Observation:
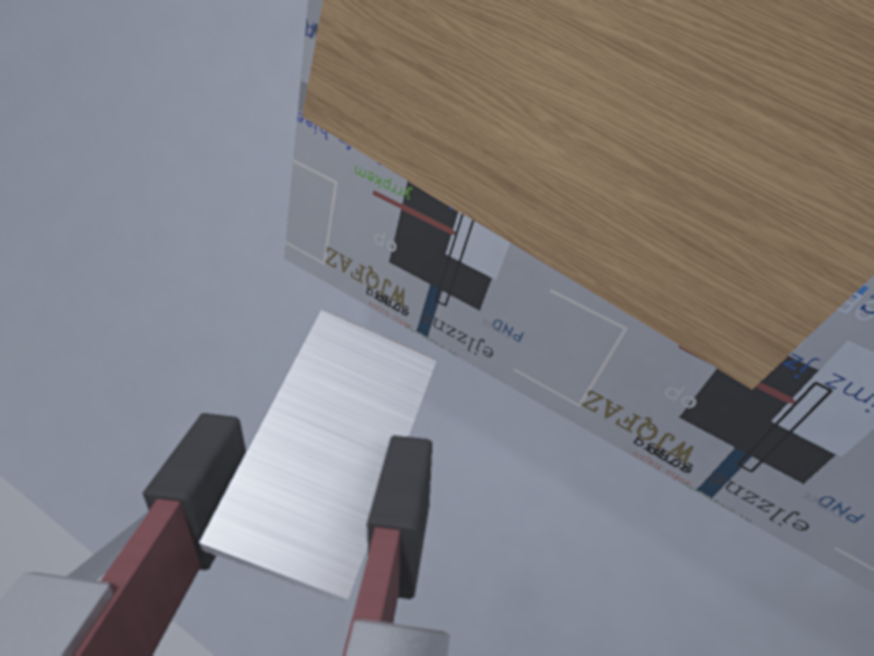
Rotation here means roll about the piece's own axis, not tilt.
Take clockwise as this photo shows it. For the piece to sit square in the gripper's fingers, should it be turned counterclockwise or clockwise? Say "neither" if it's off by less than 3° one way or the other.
Counterclockwise

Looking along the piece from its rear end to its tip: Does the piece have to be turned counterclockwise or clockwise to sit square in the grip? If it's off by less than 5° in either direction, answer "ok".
Counterclockwise

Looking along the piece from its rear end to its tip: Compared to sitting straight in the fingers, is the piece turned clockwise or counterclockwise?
Clockwise

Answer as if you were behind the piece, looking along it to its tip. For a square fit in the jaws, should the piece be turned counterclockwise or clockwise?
Counterclockwise
